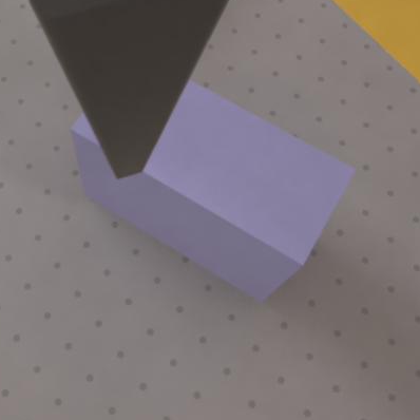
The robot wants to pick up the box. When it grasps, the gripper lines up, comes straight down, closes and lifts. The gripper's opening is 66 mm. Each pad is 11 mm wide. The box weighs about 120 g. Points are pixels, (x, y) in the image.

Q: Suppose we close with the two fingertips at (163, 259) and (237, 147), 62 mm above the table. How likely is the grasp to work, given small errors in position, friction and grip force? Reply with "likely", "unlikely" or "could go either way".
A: unlikely
